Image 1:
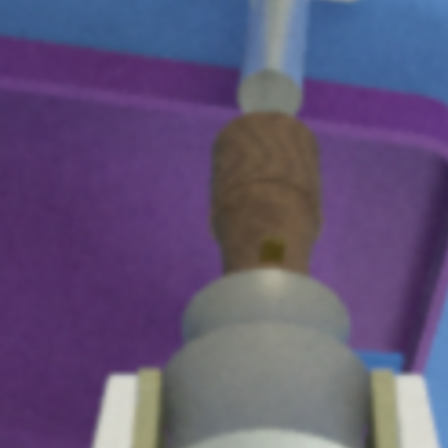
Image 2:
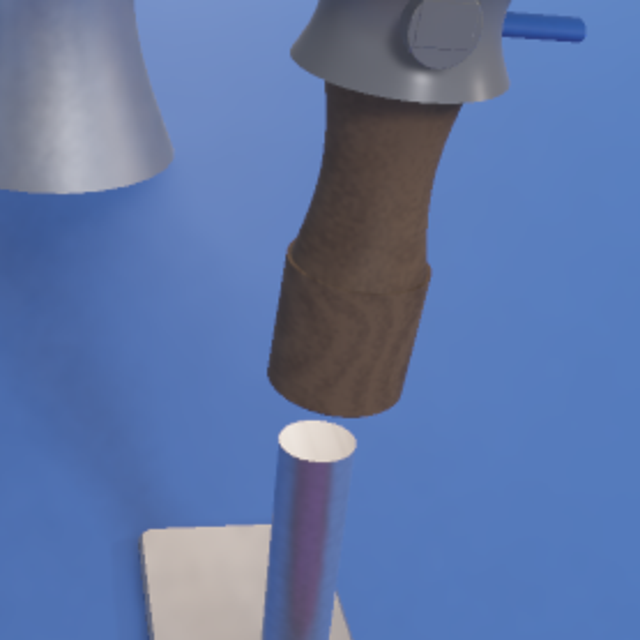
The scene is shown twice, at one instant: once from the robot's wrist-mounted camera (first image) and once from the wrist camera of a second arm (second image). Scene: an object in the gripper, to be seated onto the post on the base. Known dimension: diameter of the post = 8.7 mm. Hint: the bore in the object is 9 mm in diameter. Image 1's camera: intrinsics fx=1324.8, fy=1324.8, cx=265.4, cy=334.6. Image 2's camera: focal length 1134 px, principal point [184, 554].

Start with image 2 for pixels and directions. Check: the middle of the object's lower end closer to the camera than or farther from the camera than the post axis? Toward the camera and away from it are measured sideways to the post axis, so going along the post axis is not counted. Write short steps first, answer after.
Image 2: leading end at [333, 382], post at [317, 440]
Image 1: leading end at [265, 152], post at [269, 96]
Let g be the gap along the axis, d the offset away from image 2's camera, and s the offset to the right in image 2
s ≈ 1.0 mm
In image 2 it looks 6.3 mm out along the axis: 0.85 g + 0.53 d = 6.3
In image 1 it looks 7.3 mm out along the axis: 0.57 g - 0.79 d + 0.24 s = 7.3
Solving: g = 9.0 mm, d = -2.5 mm
Answer: closer
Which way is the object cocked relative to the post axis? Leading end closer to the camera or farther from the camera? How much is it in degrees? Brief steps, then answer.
Leading end at [333, 382]
30 mm back along its center line: [393, 92]
If it were straight, that would be at [369, 87]
The difference has a component of 1.7 px closer to the camera
At about 3.17 px/mm, that's 1.7 / 3.17 = 0.5 mm
Its rear end leans asin(0.5 / 30) = 1° that way, so its leading end points farther from the camera
Answer: 1° farther
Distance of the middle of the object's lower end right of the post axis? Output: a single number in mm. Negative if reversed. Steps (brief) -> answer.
Leading end at [333, 382], post at [317, 440]
Gap along the axis ≈ 9.0 mm
Pushed straight on, it lands at [325, 453]
Its miss has a component of 9.3 px right
Scale that way ≈ 8.96 px/mm
Offset = 9.3 / 8.96 = 1.0 mm
Answer: 1.0
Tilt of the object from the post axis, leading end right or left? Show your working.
Leading end at [333, 382]
30 mm back along its center line: [393, 92]
If it were straight, that would be at [369, 87]
The difference has a component of 24.7 px right
At about 11.2 px/mm, that's 24.7 / 11.2 = 2.2 mm
Its rear end leans asin(2.2 / 30) = 4° that way, so its leading end points left
Answer: left
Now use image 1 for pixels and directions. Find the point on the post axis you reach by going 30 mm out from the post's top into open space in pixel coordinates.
[254, 239]
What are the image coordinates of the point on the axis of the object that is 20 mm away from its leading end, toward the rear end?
[265, 256]
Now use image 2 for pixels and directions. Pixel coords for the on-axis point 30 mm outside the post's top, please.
[347, 176]
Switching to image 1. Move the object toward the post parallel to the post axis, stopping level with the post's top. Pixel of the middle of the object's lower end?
[269, 113]
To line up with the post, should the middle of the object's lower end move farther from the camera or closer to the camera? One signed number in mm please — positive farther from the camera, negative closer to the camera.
-2.7
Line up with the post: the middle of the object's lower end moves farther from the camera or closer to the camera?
closer
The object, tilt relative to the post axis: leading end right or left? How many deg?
4° left
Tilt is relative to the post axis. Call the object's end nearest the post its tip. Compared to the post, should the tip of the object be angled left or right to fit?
Right.
